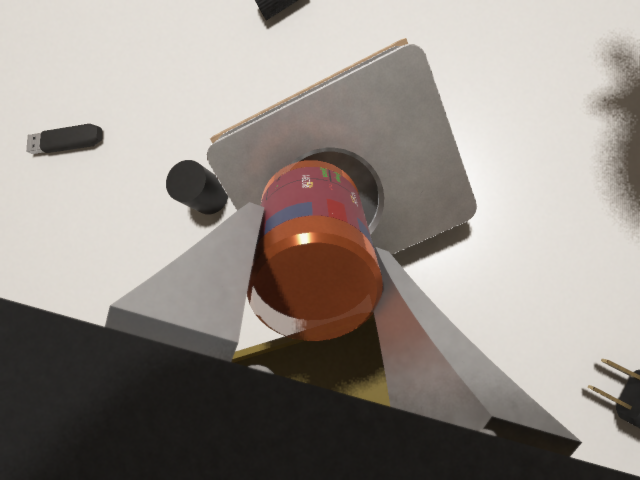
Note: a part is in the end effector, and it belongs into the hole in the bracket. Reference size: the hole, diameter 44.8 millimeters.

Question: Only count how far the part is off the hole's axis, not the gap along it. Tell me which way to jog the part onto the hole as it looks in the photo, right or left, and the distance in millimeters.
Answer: Right, 7.9 millimeters
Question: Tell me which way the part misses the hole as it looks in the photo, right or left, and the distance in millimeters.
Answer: Left, 7.9 millimeters
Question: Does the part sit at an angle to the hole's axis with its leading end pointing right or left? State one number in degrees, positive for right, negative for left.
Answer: 1
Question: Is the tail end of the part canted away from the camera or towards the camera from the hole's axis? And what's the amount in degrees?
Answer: 8 degrees away
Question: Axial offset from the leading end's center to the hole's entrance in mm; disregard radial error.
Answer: 11.6 mm
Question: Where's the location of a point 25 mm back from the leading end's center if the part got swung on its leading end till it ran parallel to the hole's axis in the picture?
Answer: [312, 227]
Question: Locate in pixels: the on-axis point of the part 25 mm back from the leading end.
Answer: [312, 236]
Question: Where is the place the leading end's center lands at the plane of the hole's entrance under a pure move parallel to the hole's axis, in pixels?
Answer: [310, 196]
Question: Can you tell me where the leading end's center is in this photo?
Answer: [310, 205]
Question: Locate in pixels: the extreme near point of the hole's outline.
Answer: [322, 152]
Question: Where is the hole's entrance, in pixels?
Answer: [329, 203]
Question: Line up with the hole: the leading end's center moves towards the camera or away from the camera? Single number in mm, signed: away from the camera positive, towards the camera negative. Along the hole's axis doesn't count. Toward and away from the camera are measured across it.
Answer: 4.1
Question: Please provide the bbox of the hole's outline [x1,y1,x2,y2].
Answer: [278, 152, 379, 249]
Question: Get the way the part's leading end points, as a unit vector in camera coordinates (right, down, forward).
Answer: [-0.04, -0.52, 0.85]
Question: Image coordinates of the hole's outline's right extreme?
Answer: [379, 196]
